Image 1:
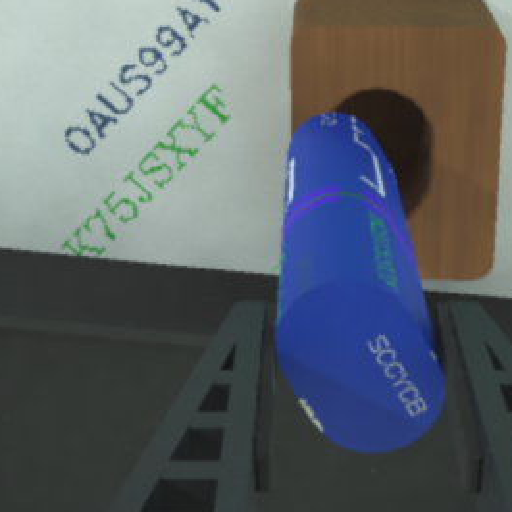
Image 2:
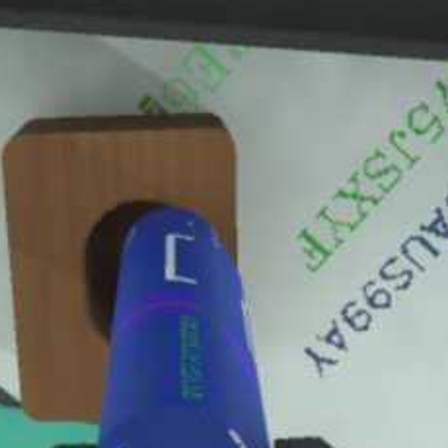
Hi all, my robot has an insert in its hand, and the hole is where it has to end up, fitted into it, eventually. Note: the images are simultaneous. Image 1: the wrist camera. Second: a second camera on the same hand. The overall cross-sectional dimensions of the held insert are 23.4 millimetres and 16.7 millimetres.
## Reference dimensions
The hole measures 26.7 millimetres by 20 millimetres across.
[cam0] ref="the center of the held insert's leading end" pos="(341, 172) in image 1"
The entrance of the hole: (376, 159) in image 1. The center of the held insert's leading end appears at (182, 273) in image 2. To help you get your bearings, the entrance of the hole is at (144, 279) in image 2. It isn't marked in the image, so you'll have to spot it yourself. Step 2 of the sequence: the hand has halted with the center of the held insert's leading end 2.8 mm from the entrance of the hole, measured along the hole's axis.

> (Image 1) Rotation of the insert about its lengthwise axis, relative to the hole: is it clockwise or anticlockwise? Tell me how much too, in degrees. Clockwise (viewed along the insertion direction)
Anticlockwise, 30°
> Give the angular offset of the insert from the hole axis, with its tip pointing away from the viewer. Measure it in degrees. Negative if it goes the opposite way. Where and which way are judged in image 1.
4
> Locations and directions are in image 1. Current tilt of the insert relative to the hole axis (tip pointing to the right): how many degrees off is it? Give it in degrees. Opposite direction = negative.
-1
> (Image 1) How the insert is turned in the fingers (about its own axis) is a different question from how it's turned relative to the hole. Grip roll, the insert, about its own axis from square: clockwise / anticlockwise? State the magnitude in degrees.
Anticlockwise, 30°
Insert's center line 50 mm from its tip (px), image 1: (350, 267)
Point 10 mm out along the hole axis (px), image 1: (379, 178)
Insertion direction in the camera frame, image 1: [0.01, -0.37, 0.93]
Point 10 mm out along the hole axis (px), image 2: (143, 292)
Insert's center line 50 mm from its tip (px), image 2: (185, 382)
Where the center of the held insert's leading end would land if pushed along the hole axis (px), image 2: (182, 269)
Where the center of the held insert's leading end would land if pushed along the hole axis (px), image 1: (341, 166)
